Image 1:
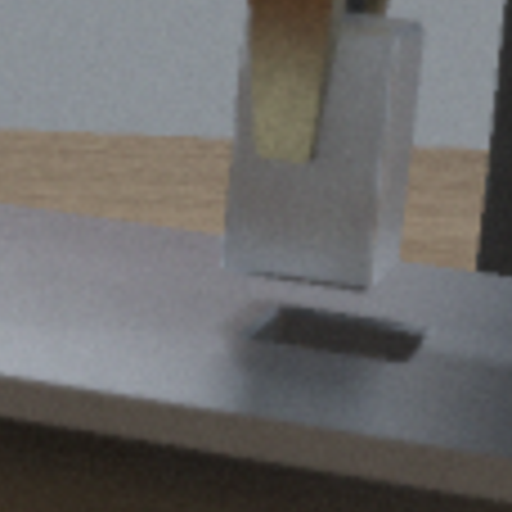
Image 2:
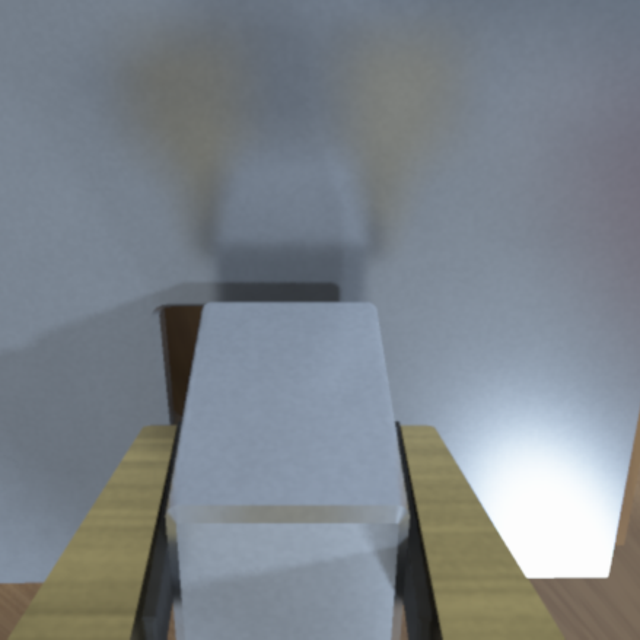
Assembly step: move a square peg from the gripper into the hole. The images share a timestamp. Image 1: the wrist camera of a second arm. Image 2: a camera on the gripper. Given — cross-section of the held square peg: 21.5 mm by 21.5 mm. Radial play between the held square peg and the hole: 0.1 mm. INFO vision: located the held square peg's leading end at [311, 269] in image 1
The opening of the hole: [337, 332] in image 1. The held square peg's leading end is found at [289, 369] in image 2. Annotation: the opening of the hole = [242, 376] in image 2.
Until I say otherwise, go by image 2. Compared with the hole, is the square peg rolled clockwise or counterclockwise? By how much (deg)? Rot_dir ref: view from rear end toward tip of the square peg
1° clockwise
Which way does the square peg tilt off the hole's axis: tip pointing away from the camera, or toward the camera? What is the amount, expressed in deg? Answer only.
0°
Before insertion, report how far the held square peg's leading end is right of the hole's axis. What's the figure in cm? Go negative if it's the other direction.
0.6
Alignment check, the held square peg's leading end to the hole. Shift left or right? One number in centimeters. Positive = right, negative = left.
-0.6
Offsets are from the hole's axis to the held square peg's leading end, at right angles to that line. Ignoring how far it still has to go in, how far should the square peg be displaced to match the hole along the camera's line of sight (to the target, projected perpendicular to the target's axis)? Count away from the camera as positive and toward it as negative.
+7 mm
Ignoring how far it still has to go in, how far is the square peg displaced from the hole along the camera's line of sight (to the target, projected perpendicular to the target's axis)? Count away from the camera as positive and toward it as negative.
-7 mm
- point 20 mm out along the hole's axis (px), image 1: [353, 189]
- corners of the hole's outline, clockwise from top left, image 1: [242, 336], [279, 305], [427, 327], [401, 361]
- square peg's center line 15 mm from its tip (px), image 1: [322, 164]
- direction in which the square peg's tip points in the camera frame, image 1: [-0.10, 0.97, 0.21]
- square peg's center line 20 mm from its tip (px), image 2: [288, 480]
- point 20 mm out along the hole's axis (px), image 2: [232, 479]
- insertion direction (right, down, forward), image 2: [0.00, -0.43, 0.90]
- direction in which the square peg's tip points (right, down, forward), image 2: [0.00, -0.43, 0.90]
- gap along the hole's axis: 0.7 cm
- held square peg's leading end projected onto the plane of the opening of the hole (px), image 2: [290, 339]
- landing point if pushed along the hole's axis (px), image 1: [306, 316]
